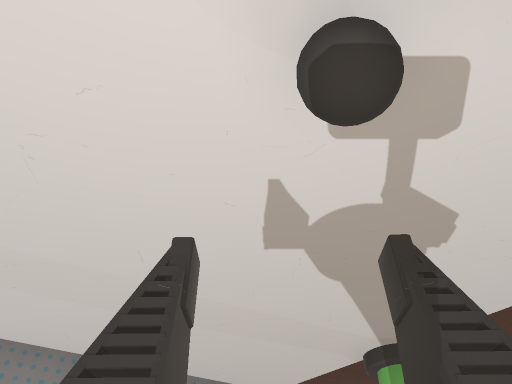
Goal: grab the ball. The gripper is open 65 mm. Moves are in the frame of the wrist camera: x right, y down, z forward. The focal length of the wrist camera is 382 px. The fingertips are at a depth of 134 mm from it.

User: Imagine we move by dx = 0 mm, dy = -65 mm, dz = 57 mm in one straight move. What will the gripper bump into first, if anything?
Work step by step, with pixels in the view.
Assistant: Path of the gripper's tip: (289, 249) to (279, 103)
Height above the table: 97 mm to 11 mm
After 60 mm, a finger hits the ball at (358, 123).
Answer: The ball

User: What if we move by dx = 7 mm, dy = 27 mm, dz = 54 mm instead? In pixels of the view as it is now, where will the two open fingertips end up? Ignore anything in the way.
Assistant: (228, 288) and (361, 287)
